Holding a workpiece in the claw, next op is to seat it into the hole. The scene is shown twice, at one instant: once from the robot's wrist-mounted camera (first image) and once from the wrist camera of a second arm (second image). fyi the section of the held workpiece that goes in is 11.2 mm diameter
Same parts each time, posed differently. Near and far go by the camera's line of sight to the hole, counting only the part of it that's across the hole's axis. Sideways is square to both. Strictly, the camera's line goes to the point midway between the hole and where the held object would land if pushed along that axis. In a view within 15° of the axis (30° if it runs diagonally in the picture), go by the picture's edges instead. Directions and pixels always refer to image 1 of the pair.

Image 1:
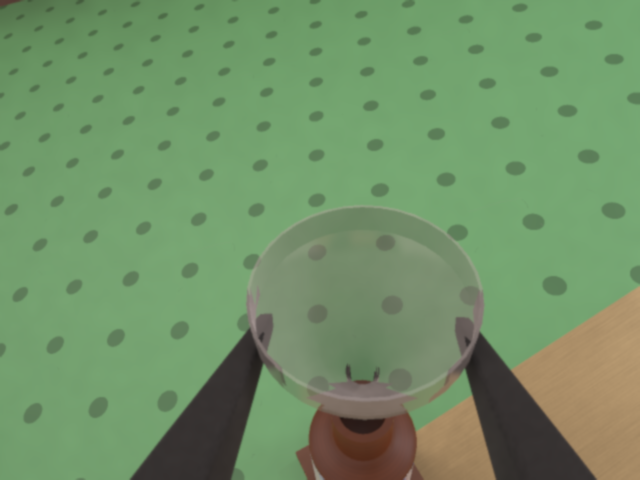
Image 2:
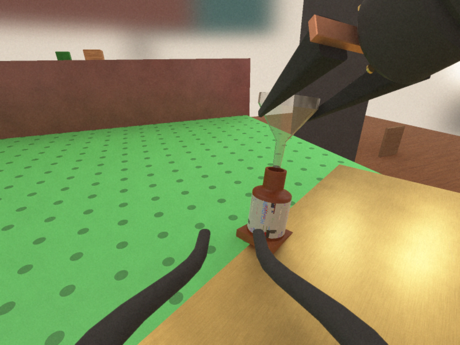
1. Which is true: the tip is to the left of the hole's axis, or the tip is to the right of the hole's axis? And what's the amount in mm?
0.0 mm
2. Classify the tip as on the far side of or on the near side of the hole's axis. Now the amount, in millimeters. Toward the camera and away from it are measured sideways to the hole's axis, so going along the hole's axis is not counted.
0.0 mm
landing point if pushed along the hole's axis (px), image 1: (362, 409)
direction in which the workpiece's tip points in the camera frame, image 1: [0.06, 0.66, 0.75]

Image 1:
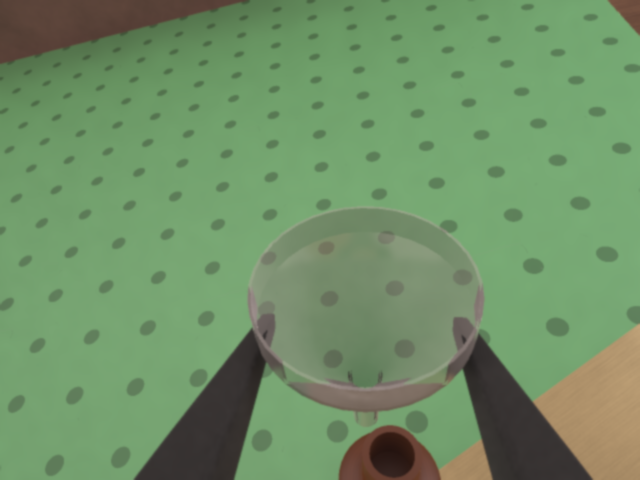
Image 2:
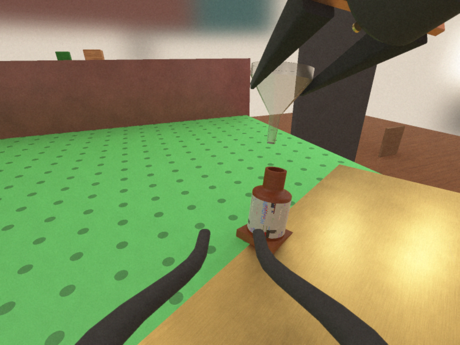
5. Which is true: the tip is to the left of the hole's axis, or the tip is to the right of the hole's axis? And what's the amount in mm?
left, 10.6 mm
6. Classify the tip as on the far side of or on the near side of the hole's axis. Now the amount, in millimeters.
far side, 1.4 mm
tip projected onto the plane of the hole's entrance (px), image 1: (365, 447)
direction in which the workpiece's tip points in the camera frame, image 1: [0.08, 0.70, 0.71]

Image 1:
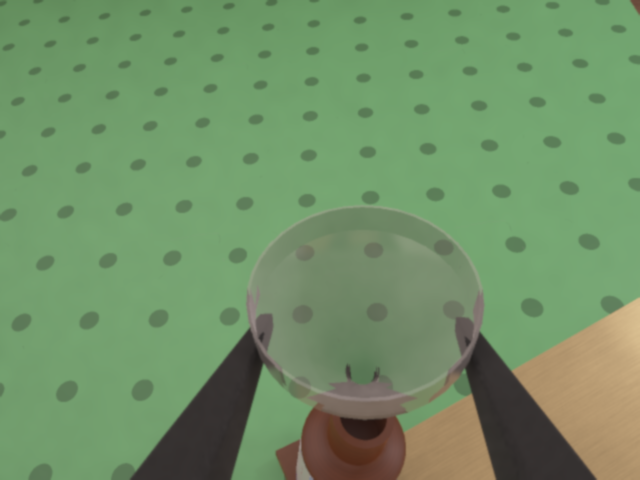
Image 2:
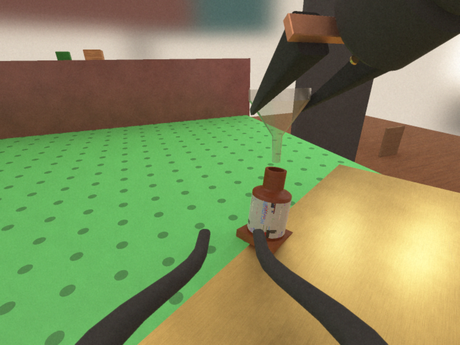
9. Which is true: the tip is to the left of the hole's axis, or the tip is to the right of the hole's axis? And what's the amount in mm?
left, 1.6 mm
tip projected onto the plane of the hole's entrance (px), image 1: (359, 415)
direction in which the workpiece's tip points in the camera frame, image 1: [0.06, 0.66, 0.75]

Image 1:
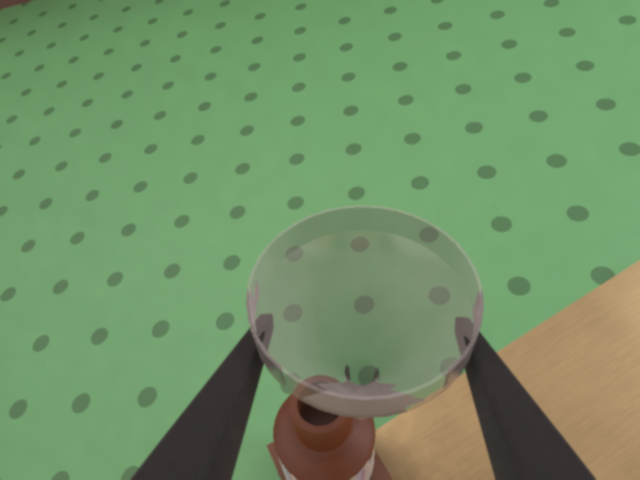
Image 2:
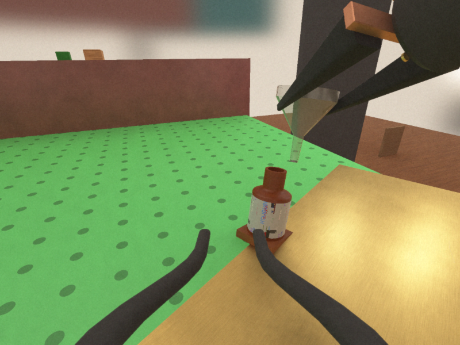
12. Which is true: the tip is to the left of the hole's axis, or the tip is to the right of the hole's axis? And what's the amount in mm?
right, 15.6 mm
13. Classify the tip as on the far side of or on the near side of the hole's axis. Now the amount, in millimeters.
near side, 7.7 mm
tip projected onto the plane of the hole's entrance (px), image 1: (361, 419)
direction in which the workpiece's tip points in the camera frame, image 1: [0.06, 0.66, 0.75]

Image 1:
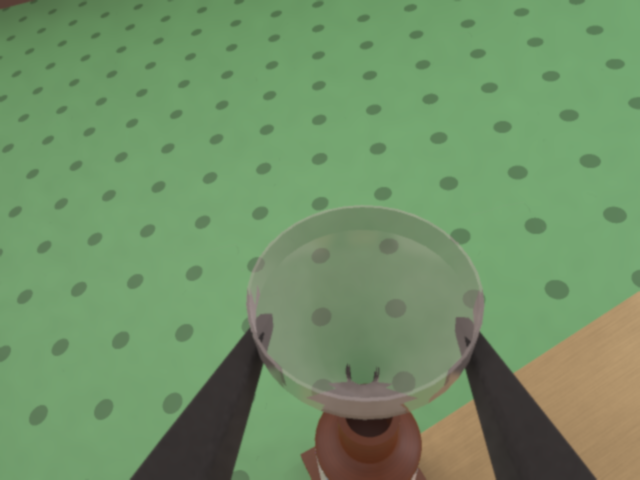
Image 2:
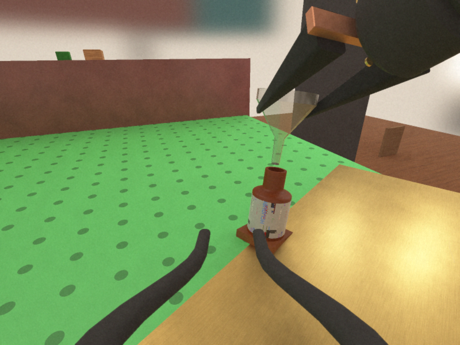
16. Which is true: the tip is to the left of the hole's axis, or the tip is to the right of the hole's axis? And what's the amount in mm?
left, 2.4 mm
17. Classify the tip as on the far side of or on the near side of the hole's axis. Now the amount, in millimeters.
near side, 0.2 mm
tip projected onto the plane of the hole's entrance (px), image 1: (362, 413)
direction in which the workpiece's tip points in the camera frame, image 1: [0.06, 0.66, 0.75]

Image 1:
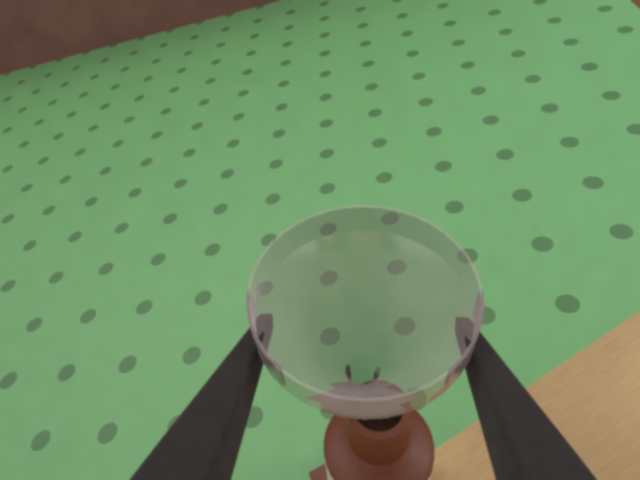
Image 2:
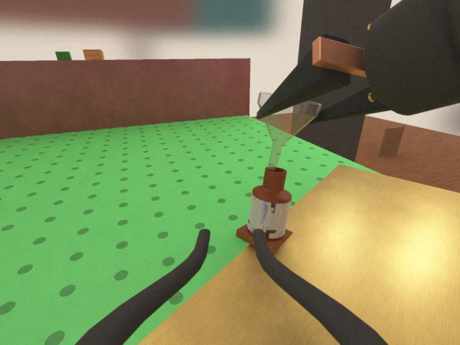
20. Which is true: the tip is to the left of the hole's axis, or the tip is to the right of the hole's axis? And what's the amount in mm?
left, 5.9 mm
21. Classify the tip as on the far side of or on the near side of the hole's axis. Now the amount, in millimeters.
0.0 mm
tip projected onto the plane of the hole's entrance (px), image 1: (362, 408)
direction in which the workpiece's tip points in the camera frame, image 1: [0.06, 0.66, 0.75]
